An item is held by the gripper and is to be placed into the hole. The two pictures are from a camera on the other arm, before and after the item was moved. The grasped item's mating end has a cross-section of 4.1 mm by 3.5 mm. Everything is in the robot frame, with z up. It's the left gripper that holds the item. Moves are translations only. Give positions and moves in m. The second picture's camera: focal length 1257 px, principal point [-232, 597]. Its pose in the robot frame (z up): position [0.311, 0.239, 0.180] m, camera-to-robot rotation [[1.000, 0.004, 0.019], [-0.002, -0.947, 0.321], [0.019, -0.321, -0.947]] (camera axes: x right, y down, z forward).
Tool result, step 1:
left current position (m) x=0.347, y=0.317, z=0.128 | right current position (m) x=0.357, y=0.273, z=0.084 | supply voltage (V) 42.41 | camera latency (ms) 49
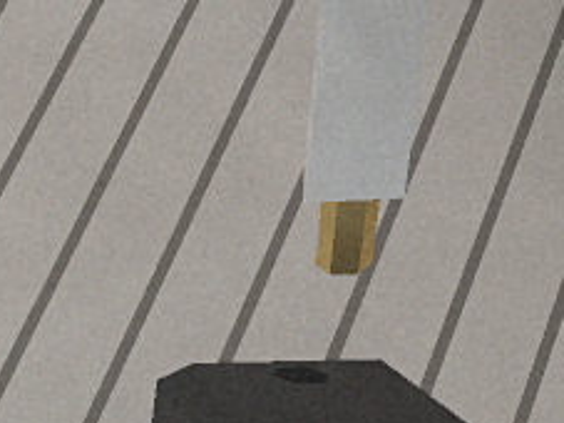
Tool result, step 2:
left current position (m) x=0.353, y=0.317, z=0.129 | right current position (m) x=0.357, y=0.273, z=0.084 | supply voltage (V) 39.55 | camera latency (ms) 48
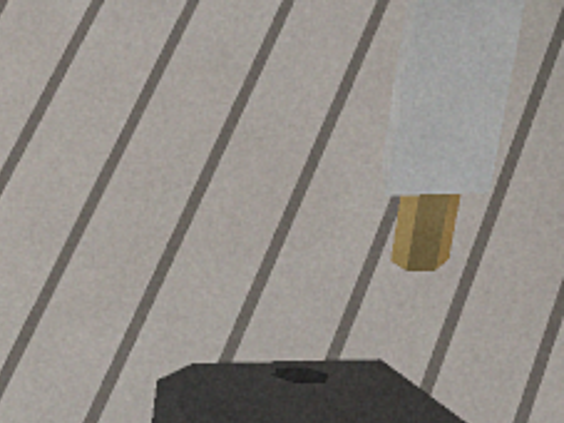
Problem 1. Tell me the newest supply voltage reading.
39.55 V

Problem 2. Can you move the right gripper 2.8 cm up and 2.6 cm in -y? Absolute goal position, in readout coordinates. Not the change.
x=0.357, y=0.247, z=0.112
